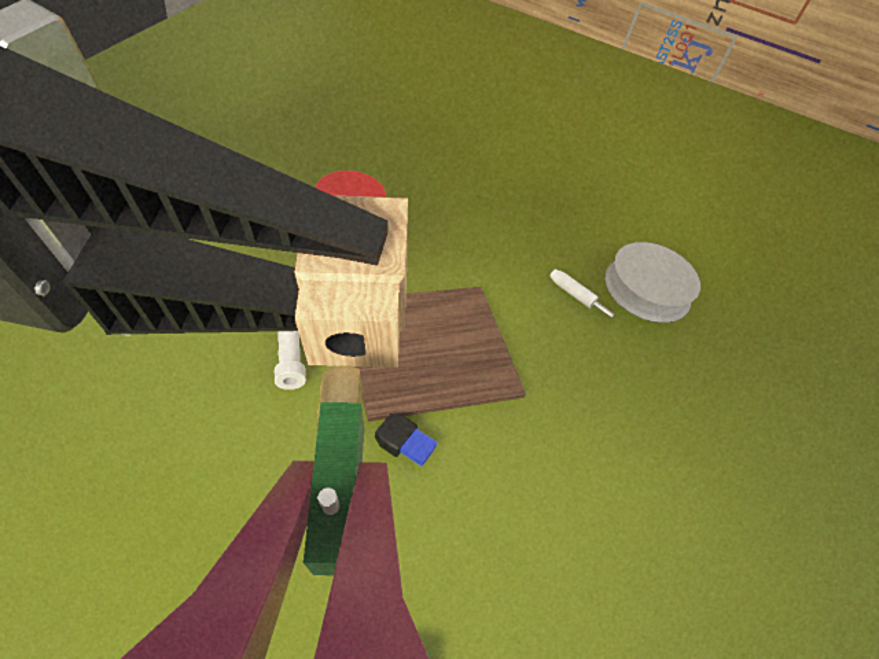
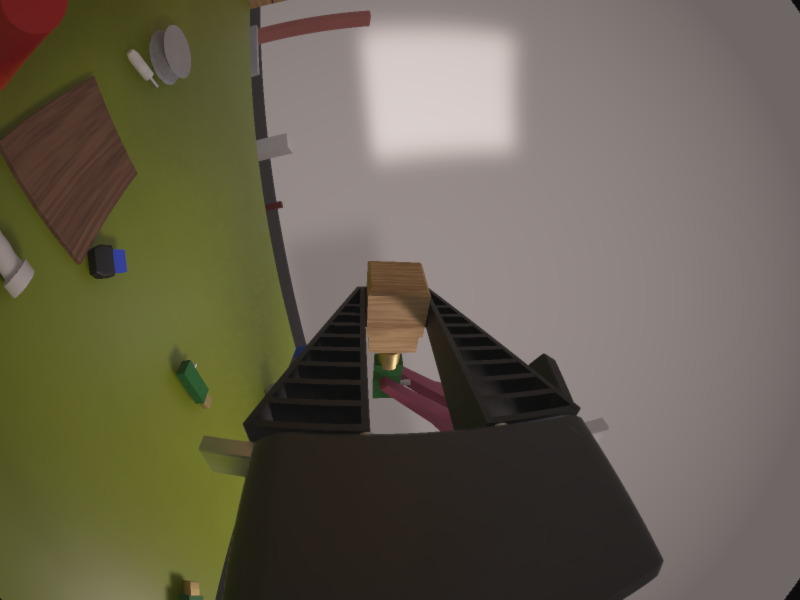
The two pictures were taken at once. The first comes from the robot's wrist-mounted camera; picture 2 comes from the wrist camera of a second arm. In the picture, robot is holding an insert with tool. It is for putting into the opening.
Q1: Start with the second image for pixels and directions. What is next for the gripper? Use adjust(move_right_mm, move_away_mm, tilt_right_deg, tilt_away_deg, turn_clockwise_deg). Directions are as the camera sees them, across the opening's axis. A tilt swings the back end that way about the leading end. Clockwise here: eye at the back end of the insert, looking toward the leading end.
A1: adjust(-0.4, -0.1, 0, 0, 0)
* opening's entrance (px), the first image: (350, 345)
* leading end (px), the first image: (347, 376)
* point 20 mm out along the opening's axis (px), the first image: (344, 411)
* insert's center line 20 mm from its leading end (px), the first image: (340, 448)
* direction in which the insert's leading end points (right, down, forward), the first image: [0.01, -0.87, 0.50]
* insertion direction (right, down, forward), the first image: [0.01, -0.87, 0.50]
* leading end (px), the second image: (390, 347)
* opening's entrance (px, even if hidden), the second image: (390, 335)
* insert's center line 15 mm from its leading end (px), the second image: (388, 362)
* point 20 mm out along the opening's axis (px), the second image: (388, 357)
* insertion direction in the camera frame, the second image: [0.09, -0.79, -0.61]
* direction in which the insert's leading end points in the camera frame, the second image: [0.08, -0.79, -0.61]
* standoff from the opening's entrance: 10.0 mm
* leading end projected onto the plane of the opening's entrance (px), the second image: (391, 335)
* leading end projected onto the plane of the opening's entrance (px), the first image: (350, 344)
